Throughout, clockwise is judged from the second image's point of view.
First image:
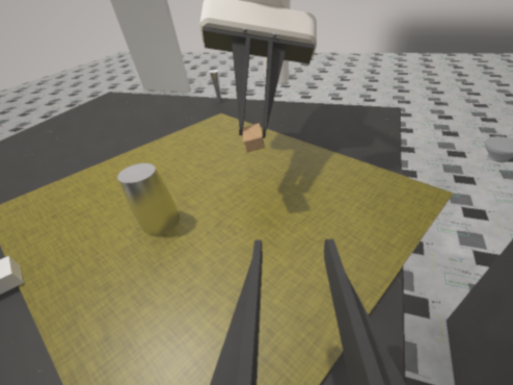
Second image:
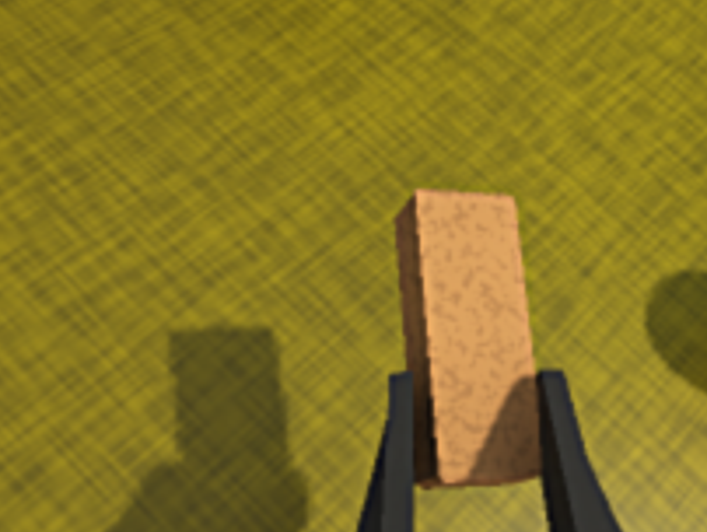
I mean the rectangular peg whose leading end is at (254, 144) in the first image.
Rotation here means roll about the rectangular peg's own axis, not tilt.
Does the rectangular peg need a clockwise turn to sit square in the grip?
No

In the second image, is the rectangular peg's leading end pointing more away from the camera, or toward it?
Away
